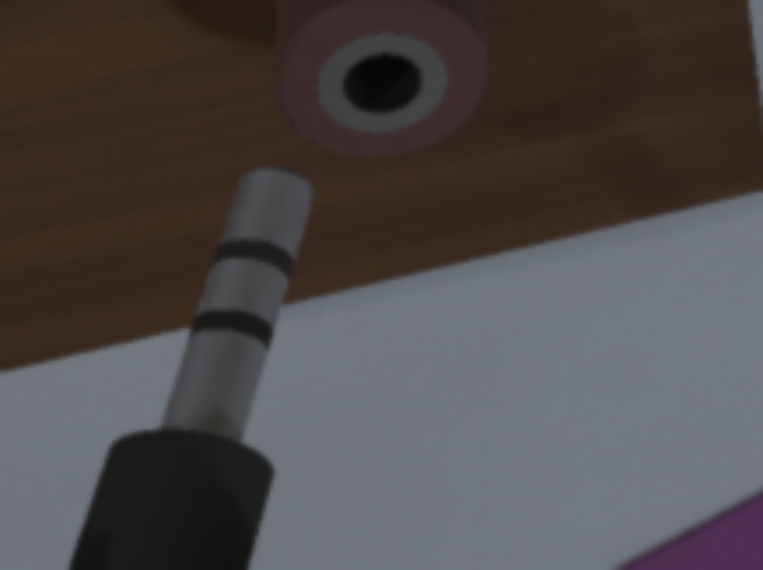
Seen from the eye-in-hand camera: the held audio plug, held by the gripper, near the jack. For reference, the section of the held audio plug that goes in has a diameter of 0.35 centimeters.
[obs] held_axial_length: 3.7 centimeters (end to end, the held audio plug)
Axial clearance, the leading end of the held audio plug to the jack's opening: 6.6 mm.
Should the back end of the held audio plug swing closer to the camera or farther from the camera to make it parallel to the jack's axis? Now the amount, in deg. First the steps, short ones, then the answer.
Tip at (279, 179)
10 mm back along its center line: (219, 375)
If it were straight, that would be at (272, 332)
The difference has a component of 50.8 px farther from the camera
At about 16.42 px/mm, that's 50.8 / 16.42 = 3.1 mm
Its back end leans asin(3.1 / 10) = 18° that way, so its tip points closer to the camera
So: Closer, 18 deg
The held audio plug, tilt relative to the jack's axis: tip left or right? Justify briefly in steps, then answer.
Tip at (279, 179)
10 mm back along its center line: (219, 375)
If it were straight, that would be at (272, 332)
The difference has a component of 54.6 px left
At about 24.26 px/mm, that's 54.6 / 24.26 = 2.3 mm
Its back end leans asin(2.3 / 10) = 13° that way, so its tip points right
So: Right
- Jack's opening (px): (382, 83)
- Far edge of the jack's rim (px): (382, 113)
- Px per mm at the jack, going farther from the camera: 15.1
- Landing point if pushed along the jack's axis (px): (283, 93)
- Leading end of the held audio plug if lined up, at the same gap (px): (384, 167)
